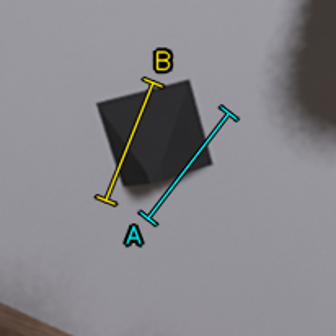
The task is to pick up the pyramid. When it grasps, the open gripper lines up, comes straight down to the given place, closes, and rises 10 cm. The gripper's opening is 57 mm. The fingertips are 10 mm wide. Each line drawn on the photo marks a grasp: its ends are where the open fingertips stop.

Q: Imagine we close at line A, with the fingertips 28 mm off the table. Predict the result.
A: It slips out as the fingers close.
